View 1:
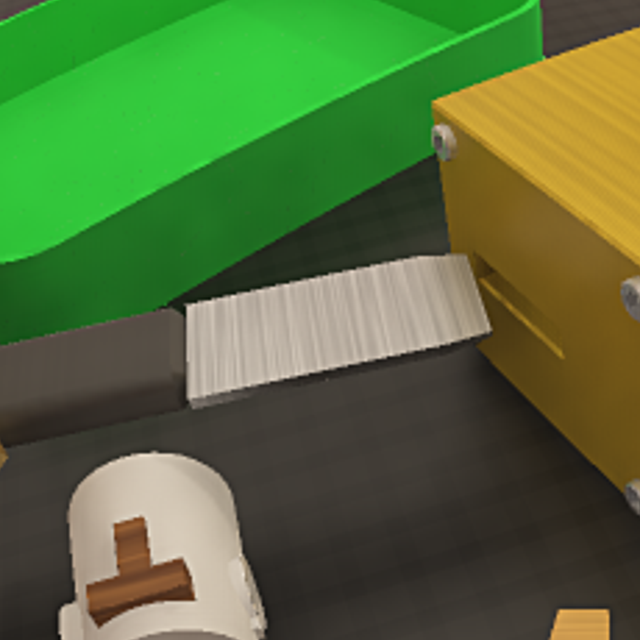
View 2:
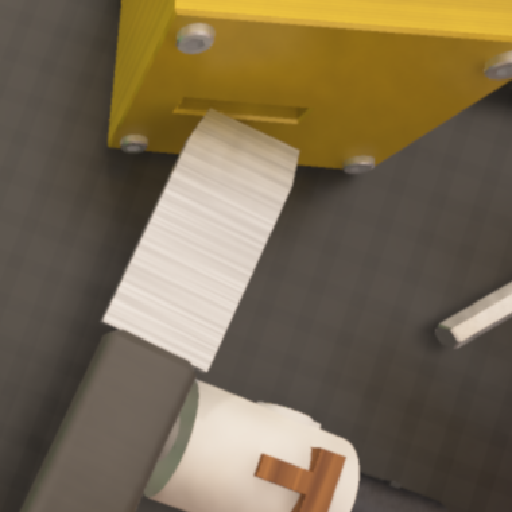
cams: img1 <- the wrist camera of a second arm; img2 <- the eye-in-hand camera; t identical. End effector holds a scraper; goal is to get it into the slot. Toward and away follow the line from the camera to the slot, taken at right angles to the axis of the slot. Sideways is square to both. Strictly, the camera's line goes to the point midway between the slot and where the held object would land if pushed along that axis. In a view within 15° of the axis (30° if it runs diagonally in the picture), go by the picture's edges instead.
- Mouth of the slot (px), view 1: (516, 303)
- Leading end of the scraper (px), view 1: (478, 293)
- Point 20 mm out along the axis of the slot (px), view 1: (418, 350)
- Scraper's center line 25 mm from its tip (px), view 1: (333, 324)
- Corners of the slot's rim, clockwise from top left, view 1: (476, 255), (558, 330), (560, 354), (479, 279)
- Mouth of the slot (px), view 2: (241, 110)
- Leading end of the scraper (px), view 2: (253, 130)
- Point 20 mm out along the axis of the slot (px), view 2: (234, 199)
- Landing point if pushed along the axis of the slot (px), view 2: (256, 96)
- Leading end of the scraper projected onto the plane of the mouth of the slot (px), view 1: (515, 276)

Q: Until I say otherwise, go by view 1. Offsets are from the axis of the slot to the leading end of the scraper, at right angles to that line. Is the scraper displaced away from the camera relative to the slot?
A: No

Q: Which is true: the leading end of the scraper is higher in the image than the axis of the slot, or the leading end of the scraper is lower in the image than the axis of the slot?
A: Higher

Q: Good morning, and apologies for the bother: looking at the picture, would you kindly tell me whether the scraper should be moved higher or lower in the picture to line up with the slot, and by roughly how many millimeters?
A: Lower, by 4.3 mm

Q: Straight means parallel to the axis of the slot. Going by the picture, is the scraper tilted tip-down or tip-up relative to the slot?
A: tip-down

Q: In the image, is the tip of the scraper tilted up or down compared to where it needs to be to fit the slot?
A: down

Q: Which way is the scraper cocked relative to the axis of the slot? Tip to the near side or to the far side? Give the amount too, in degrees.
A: 14° to the near side

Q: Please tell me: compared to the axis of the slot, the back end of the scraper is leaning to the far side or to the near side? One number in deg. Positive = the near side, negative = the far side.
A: -14

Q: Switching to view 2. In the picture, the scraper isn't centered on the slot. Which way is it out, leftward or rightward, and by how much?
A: Rightward, 2.6 mm

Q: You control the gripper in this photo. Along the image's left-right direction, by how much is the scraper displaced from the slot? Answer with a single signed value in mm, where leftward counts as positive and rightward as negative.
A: -2.6 mm
